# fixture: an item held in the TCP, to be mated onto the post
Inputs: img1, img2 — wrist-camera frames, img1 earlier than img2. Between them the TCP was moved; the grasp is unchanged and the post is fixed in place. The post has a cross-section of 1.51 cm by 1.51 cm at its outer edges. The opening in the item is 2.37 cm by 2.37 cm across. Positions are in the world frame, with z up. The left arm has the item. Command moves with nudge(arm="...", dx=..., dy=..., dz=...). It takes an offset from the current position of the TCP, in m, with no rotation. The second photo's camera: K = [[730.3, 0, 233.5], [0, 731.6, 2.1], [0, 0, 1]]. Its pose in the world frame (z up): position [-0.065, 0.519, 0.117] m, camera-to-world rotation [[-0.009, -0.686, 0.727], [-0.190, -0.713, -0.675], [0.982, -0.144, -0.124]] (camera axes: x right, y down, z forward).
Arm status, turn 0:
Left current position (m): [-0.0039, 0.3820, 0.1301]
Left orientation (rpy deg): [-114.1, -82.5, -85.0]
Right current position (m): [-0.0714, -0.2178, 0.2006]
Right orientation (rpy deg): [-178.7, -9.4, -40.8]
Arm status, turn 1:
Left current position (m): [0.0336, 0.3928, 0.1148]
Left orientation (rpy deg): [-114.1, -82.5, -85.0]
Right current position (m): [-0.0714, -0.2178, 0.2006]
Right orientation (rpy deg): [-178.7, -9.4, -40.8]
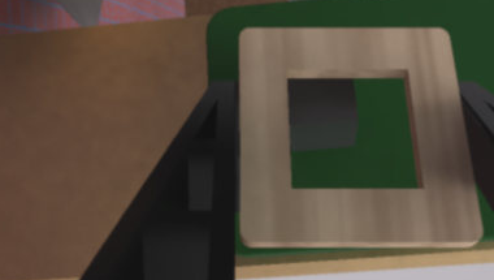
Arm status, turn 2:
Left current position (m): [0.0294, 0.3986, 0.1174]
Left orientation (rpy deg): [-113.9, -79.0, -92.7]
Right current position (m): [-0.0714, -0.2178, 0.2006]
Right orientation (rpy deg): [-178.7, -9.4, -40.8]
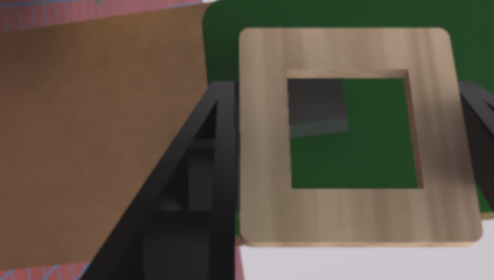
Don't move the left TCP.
nudge(arm="left", dx=0.0000, dy=0.0000, dz=0.0000)
